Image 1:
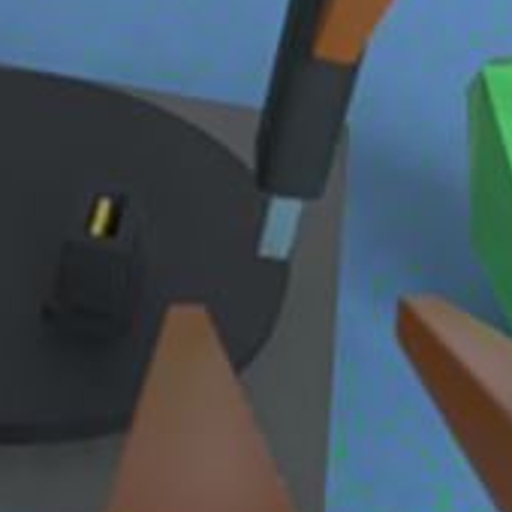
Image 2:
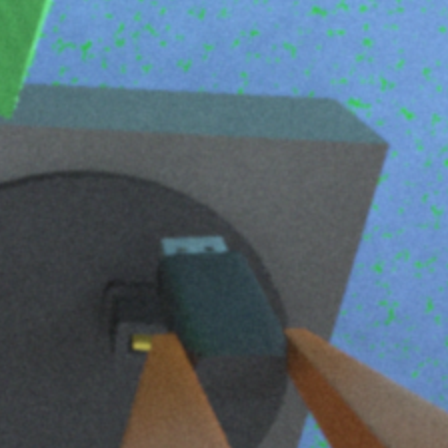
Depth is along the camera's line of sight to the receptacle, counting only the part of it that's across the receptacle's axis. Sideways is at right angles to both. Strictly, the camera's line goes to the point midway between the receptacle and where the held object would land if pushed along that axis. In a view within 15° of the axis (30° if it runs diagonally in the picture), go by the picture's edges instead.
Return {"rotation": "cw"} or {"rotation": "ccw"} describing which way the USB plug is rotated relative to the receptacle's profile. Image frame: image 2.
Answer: {"rotation": "ccw"}
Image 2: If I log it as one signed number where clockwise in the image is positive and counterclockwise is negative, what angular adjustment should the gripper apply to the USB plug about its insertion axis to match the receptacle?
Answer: 6°
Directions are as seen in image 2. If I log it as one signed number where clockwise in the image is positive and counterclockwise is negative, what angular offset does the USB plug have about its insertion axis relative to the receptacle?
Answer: -6°
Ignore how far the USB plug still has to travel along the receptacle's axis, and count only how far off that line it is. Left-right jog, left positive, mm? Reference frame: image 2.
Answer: 12.2 mm
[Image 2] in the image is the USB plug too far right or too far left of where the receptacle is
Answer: too far right
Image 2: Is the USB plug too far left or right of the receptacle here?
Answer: right
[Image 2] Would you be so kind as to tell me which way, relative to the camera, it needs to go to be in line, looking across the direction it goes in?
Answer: Away from the camera
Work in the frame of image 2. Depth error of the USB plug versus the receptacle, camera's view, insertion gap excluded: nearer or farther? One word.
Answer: nearer
